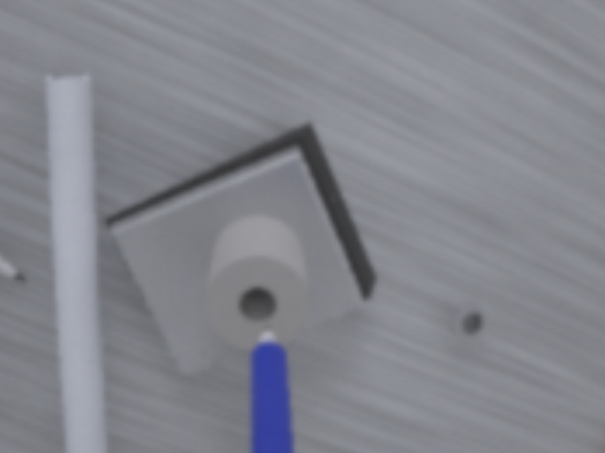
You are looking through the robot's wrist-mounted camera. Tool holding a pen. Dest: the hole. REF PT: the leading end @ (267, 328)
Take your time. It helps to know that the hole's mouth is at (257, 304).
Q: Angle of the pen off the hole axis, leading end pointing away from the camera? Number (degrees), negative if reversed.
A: 0
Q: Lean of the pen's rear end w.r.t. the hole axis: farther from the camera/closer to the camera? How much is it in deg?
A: 0°
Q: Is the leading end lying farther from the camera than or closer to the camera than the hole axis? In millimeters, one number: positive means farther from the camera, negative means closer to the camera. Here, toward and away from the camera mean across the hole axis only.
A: 2
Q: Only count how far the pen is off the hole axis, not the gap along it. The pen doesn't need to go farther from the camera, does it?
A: No, it doesn't.
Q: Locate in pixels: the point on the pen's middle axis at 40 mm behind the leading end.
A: (271, 429)
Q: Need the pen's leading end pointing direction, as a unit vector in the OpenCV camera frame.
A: [0.02, -0.31, 0.95]
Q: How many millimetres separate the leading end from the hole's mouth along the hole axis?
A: 7 mm
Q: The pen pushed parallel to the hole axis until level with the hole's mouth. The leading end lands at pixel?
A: (267, 313)
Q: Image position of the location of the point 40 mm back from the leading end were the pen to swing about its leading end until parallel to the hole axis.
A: (269, 428)
